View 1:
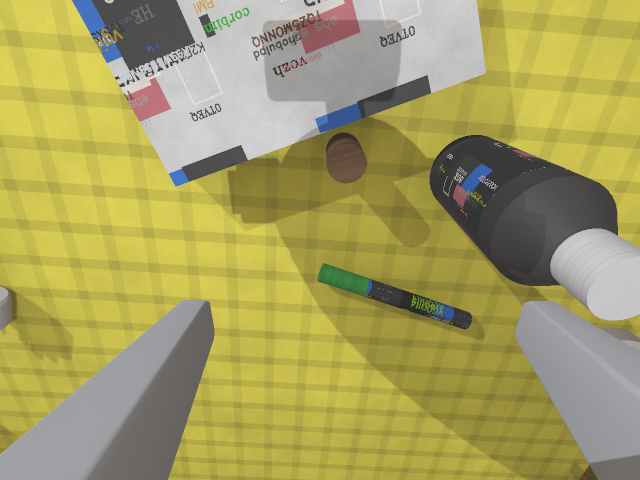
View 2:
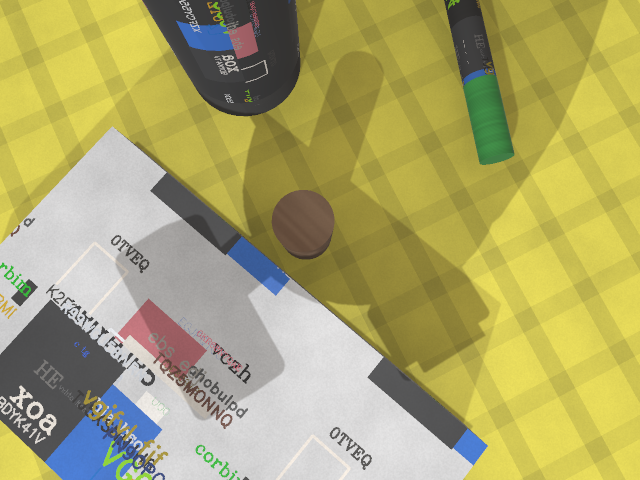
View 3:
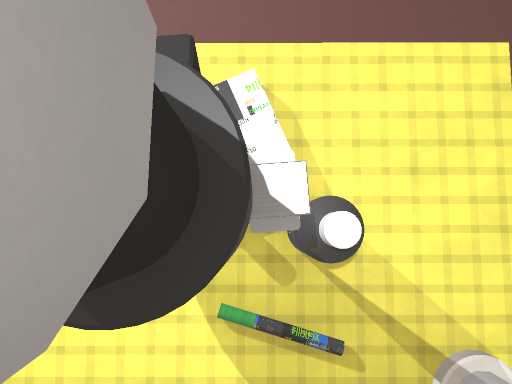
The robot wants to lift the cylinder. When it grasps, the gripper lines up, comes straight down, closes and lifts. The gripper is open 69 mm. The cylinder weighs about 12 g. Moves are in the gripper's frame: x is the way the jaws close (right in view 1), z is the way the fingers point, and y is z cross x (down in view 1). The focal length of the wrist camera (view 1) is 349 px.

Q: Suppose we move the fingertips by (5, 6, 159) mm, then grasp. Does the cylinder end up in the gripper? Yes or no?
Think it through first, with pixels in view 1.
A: Open fingertips: (290, 165) and (398, 166)
Their height above the table: 36 mm
Way in: clear.
The fingers overlap it by 4 mm from their tips.
Width at the pads: 24 mm
Once gripped, the pads press on it head-on.
Weight: about 12 g
Center of mass: (344, 156), 2 mm horizontally from the middle of where it's gripped
The pads can hold that.
Answer: Yes
